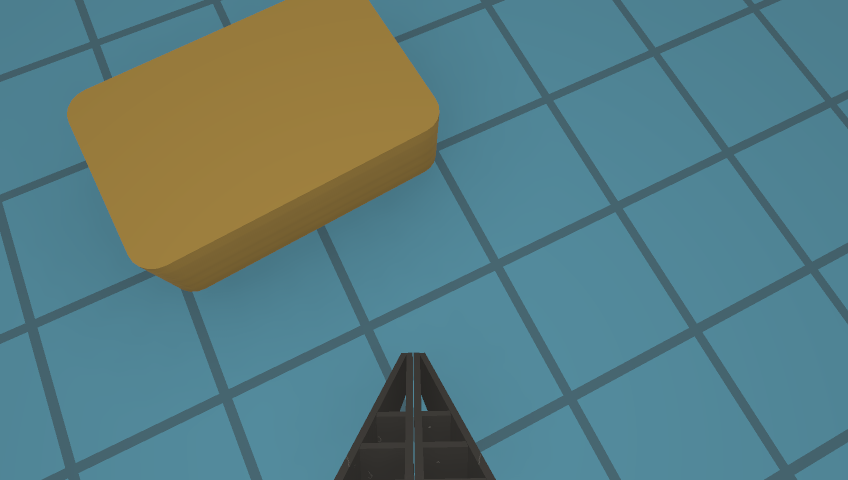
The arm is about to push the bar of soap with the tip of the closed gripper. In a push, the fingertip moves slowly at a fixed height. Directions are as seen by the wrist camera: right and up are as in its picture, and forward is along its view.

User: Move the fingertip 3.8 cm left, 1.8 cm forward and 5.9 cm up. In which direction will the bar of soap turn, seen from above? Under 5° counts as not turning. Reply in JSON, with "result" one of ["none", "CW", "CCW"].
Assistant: {"result": "none"}
